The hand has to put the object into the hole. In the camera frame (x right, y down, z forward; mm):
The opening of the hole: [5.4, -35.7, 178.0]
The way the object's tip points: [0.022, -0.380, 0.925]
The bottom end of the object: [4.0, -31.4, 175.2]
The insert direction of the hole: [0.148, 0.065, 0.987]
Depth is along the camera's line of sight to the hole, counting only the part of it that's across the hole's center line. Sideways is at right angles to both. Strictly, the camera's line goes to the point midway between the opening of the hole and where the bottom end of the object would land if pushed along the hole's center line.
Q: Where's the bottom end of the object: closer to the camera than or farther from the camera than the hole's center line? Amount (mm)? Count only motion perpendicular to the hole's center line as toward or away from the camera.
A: closer, 3.6 mm

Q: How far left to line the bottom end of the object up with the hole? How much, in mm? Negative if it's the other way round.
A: -2.8

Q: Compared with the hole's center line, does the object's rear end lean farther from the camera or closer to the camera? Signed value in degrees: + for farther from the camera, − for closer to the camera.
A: -26.6
